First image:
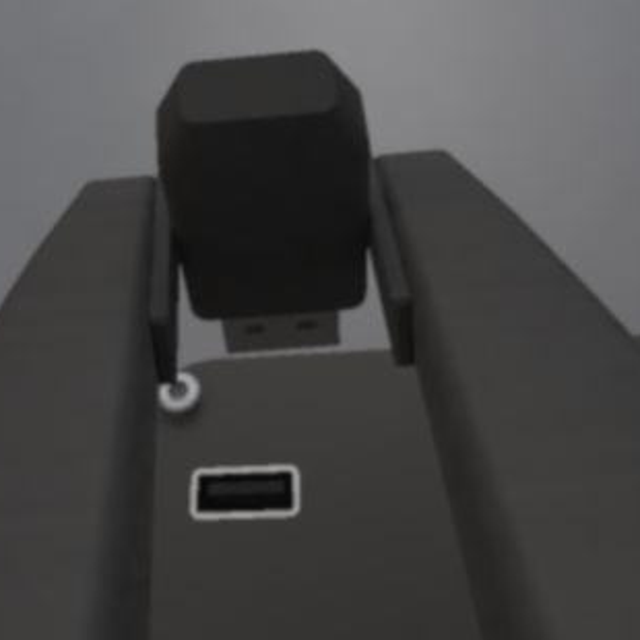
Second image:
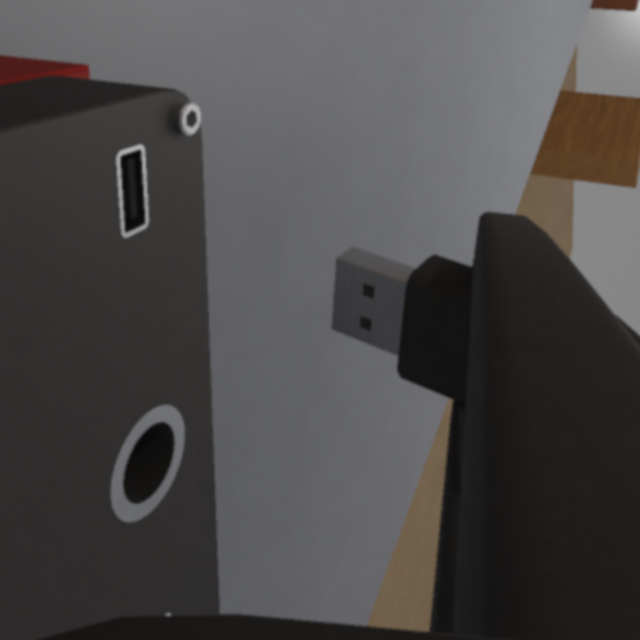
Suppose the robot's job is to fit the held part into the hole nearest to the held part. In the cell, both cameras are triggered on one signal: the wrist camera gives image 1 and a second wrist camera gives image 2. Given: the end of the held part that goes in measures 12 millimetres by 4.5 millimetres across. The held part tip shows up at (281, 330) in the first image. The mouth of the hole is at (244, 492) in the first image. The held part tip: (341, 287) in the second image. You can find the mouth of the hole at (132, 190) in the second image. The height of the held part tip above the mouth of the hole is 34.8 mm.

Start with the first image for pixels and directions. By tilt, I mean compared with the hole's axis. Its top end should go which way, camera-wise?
Away from the camera.
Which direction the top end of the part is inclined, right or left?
It is inclined to the right.
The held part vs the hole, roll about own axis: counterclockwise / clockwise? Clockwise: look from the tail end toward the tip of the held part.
Counterclockwise
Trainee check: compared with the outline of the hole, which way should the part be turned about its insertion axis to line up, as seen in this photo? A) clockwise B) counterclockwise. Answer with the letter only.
A
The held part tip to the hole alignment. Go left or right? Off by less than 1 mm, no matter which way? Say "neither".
Left
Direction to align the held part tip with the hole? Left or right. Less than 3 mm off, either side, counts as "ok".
Left
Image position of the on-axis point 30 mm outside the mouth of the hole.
(197, 371)
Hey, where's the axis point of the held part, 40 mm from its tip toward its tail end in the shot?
(259, 115)
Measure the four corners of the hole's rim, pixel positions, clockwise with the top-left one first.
(197, 474), (293, 470), (294, 510), (195, 513)
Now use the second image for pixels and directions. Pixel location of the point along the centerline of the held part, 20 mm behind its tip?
(466, 334)
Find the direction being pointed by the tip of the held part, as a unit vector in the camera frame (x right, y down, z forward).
[-0.89, -0.25, 0.39]
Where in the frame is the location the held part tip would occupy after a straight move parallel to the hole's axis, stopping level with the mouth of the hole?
(142, 248)
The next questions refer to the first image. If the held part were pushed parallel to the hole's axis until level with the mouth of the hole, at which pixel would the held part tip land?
(323, 477)
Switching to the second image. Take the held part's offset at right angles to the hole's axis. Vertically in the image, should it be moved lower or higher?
Higher
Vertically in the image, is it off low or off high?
Low
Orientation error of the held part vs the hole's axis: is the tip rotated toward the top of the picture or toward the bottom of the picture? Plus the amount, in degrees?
Up, 8°
